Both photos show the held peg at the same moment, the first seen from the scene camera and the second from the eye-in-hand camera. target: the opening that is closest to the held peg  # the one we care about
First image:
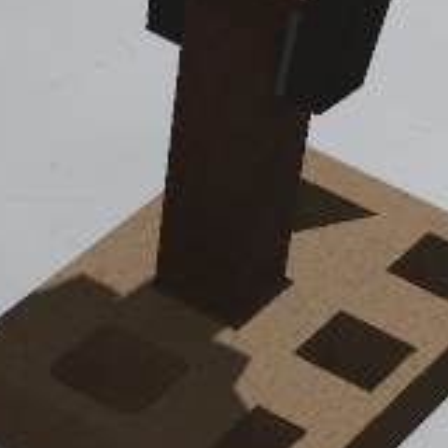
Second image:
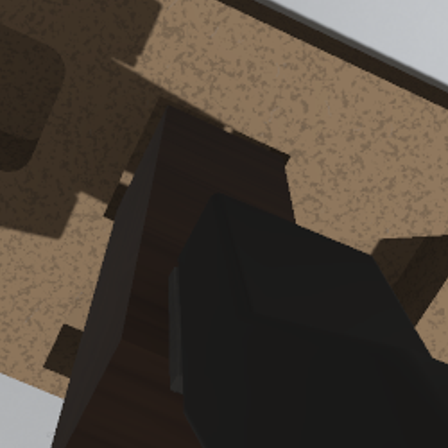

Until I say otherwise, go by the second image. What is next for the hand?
It's lined up and straight, so push it straight in.
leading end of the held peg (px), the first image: (219, 280)
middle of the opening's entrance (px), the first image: (221, 283)
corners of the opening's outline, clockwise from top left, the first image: (146, 286), (207, 237), (295, 281), (236, 332)
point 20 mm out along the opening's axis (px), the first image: (230, 215)
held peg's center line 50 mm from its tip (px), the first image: (243, 103)
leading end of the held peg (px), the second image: (198, 184)
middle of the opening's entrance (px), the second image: (194, 186)
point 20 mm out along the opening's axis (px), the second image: (192, 232)
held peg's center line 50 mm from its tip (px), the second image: (189, 329)
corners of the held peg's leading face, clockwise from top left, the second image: (167, 104), (283, 157), (227, 258), (117, 210)
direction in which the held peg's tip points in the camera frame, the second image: [0.06, -0.37, 0.93]
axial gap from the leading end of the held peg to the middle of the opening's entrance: 0.3 mm
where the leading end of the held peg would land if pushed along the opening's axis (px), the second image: (198, 183)
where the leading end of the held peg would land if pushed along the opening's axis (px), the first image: (219, 281)
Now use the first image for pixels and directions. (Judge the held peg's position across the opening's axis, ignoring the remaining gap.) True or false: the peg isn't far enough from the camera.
False
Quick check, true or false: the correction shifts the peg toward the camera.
True
